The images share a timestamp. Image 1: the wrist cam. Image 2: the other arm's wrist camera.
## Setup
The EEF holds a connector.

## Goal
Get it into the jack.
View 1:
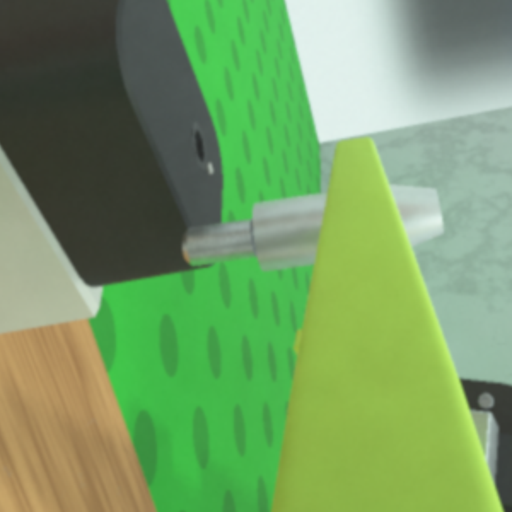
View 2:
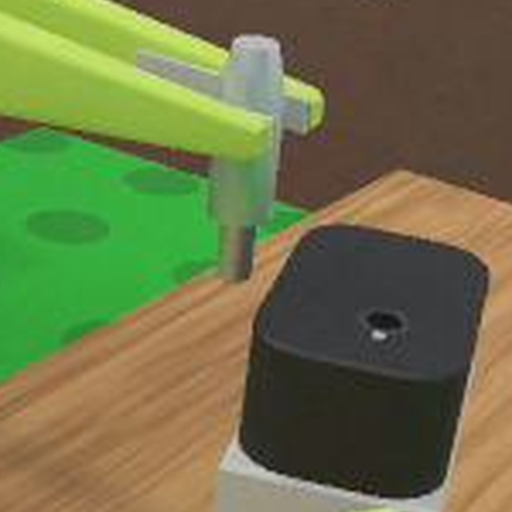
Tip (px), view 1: (185, 247)
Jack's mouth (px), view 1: (199, 145)
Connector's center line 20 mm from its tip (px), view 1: (320, 228)
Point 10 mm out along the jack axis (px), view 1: (256, 135)
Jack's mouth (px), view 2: (384, 321)
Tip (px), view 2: (232, 278)
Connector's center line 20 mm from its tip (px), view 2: (245, 157)
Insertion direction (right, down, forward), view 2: [-0.13, 0.88, 0.46]
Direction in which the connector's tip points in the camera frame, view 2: [-0.11, 0.86, 0.49]
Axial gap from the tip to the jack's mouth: 0.2 mm
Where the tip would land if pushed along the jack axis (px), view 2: (232, 280)
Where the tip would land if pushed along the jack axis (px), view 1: (184, 247)
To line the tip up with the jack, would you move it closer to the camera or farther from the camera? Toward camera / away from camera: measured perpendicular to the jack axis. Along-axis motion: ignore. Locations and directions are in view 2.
Closer
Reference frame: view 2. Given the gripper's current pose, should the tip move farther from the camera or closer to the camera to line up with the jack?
Closer
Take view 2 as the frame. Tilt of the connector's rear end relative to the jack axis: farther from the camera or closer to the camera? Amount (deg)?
2 deg closer
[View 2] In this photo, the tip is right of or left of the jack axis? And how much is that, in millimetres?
23.7 mm left
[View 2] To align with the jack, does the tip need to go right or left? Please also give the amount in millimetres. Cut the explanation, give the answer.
23.7 mm right
